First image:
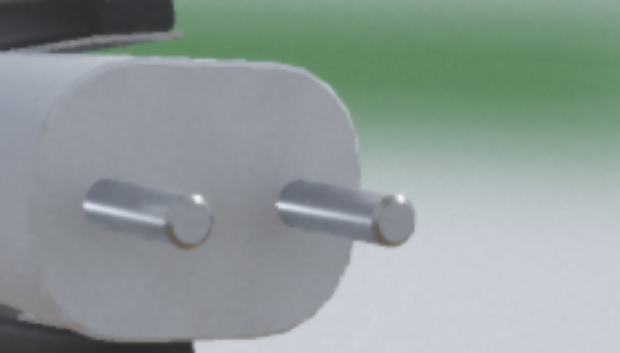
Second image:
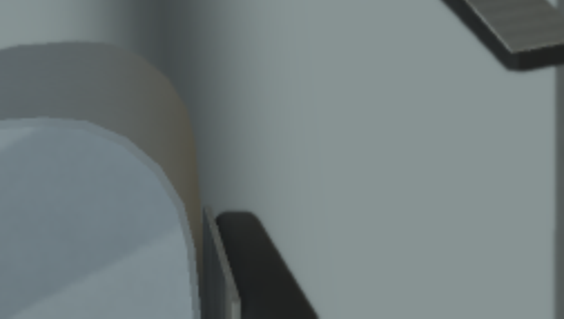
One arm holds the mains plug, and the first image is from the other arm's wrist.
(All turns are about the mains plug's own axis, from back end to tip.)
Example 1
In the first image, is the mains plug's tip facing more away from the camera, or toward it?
Toward
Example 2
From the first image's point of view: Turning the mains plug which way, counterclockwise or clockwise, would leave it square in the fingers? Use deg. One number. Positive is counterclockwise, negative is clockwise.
5
